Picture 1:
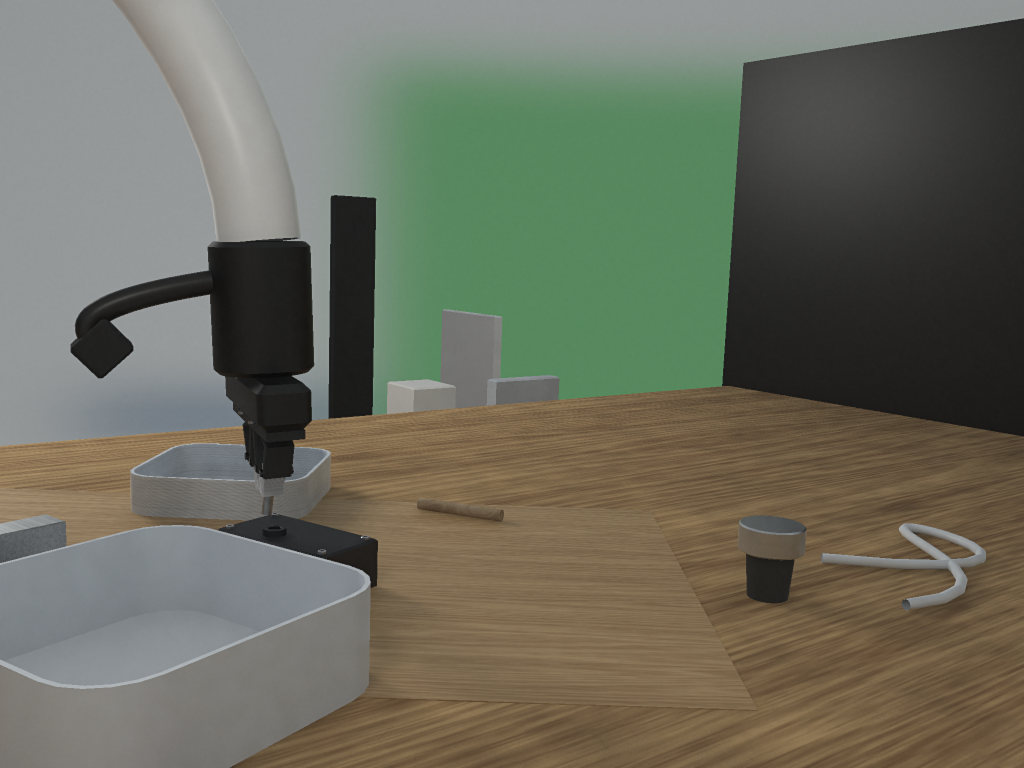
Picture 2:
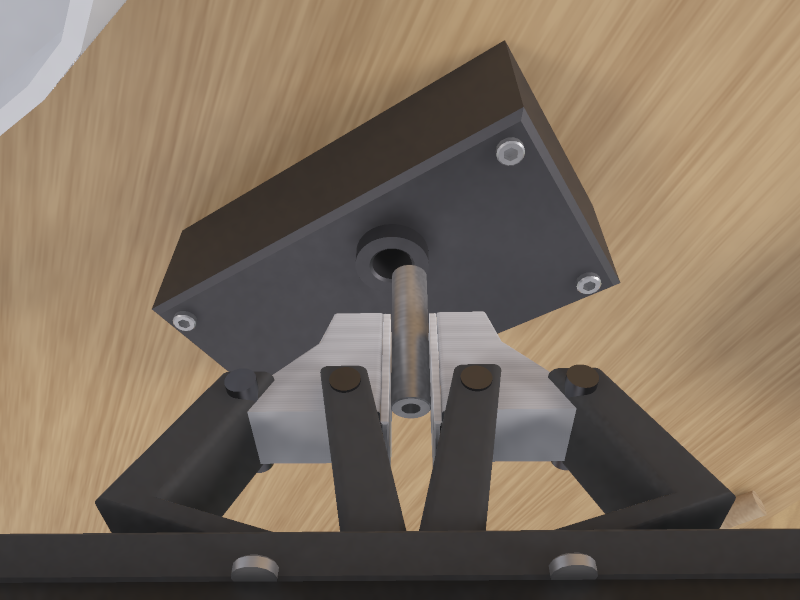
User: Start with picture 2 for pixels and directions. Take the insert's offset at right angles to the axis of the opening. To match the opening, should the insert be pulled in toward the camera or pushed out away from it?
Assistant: Pushed out
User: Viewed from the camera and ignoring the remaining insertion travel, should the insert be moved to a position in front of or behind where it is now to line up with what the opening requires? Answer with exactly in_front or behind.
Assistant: behind
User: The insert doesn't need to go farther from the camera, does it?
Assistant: Yes, it does.
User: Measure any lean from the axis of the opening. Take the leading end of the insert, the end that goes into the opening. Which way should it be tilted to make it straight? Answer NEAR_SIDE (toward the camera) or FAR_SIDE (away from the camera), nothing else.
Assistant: FAR_SIDE
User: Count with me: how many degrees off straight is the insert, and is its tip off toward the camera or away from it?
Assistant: 7 degrees, toward the camera.
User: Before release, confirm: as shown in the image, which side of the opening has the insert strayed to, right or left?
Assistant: Right
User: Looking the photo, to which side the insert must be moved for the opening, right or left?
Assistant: Left
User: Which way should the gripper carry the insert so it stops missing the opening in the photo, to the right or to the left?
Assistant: It should carry it to the left.
